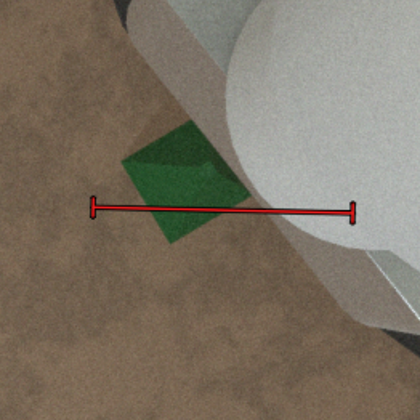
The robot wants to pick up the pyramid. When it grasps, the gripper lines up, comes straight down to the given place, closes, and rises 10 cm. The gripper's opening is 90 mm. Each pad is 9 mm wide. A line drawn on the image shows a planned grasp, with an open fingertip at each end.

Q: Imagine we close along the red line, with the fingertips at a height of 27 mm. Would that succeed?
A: No.
